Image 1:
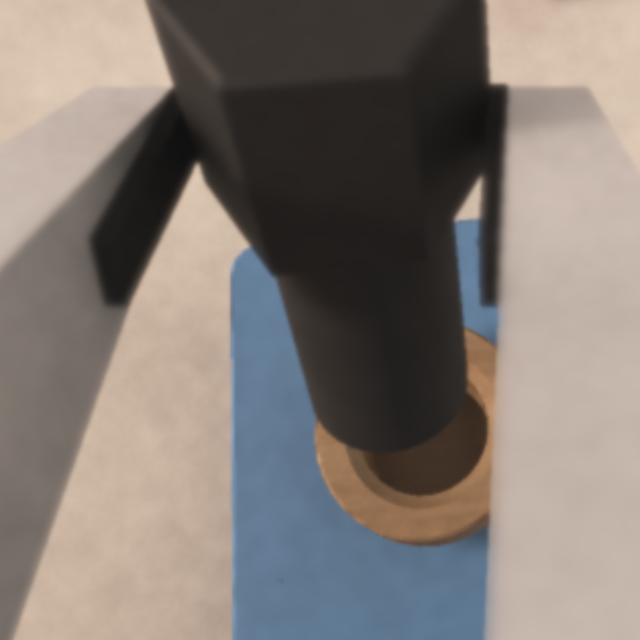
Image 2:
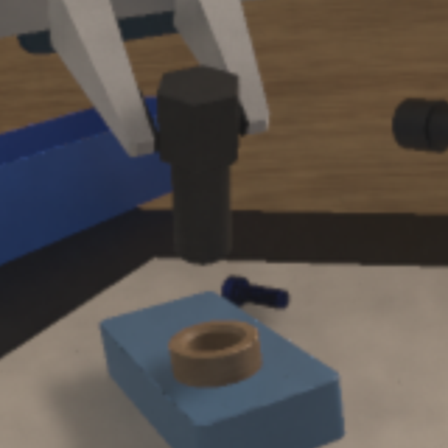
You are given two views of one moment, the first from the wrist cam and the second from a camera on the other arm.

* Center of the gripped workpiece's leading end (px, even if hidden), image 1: x=390, y=386
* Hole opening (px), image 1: x=422, y=425
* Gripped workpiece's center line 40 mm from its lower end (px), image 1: x=337, y=97
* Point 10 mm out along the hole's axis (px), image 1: x=414, y=411
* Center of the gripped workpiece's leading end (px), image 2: x=202, y=250
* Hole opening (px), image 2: x=213, y=337
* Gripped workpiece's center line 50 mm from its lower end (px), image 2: x=198, y=87
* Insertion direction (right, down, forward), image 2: [0.11, 0.97, 0.22]
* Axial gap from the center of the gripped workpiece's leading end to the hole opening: 0.0261 m
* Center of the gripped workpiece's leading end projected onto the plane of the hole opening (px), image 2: x=215, y=336
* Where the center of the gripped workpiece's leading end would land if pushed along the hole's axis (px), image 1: x=415, y=428
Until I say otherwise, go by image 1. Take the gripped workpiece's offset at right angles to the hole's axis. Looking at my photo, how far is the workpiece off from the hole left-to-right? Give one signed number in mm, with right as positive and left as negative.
-0.8 mm
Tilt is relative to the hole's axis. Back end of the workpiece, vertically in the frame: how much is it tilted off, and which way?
20°, up
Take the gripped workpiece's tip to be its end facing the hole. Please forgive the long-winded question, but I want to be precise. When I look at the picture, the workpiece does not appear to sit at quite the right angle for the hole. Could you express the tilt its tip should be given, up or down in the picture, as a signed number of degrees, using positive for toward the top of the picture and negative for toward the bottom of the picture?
+20°
